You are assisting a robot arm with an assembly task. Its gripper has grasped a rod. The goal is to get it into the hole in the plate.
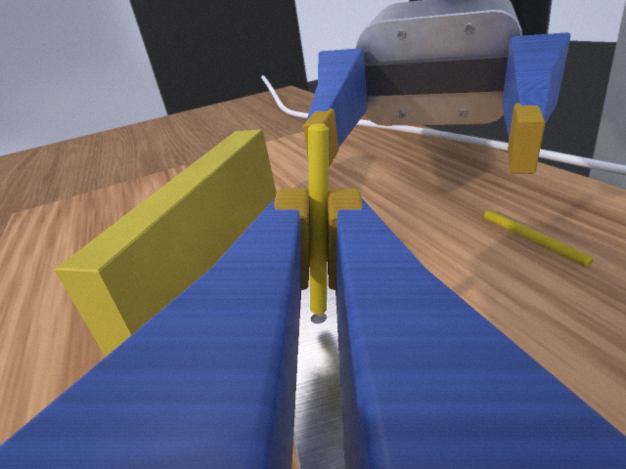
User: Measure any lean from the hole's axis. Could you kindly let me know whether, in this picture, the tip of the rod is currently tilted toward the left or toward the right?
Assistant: The tip is tilted toward the left.
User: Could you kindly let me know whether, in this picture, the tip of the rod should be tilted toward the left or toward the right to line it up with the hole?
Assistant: The tip should be tilted toward the right.
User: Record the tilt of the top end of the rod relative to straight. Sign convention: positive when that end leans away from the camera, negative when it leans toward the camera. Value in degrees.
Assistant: 2.8°
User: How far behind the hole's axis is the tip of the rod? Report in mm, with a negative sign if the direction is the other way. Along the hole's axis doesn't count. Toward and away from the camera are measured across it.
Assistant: -3.3
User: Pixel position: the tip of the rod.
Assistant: (318, 311)
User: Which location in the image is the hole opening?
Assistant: (318, 318)
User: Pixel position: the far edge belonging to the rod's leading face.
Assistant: (317, 307)
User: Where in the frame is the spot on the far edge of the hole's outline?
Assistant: (317, 312)
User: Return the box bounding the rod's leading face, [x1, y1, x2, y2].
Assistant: [313, 307, 323, 314]
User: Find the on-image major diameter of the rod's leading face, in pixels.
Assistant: 11
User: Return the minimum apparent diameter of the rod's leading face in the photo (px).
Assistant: 7
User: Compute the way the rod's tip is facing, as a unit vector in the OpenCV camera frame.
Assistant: [0.00, 0.89, 0.46]
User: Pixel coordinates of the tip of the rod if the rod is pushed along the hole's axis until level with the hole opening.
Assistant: (321, 325)
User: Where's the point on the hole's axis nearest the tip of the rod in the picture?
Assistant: (316, 304)
